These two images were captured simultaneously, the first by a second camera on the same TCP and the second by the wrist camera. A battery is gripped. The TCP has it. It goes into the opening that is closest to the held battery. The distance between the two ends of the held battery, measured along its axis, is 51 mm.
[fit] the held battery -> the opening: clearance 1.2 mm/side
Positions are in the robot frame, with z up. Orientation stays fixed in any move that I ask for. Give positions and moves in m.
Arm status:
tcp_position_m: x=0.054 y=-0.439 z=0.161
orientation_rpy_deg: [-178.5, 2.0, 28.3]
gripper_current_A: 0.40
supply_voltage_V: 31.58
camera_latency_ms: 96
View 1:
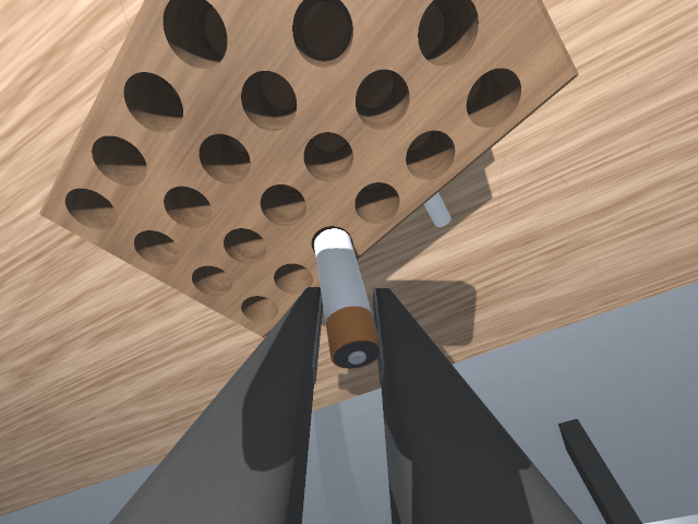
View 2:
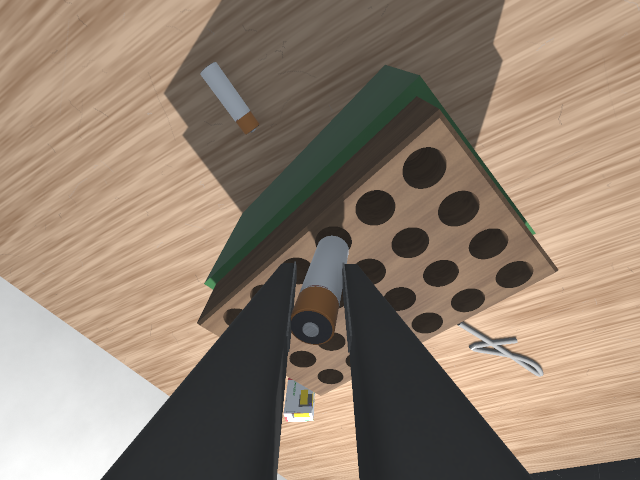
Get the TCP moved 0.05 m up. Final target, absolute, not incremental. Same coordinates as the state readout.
x=0.054 y=-0.439 z=0.211
